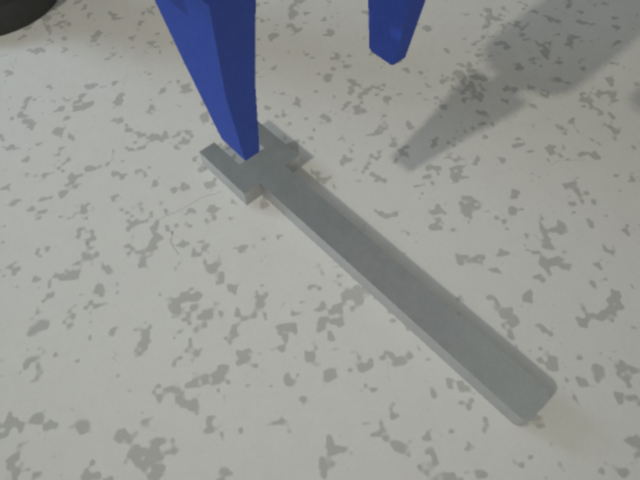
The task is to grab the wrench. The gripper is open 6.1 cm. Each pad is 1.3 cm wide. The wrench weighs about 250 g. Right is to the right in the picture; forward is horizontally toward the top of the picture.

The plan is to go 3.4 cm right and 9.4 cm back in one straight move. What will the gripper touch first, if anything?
Nothing
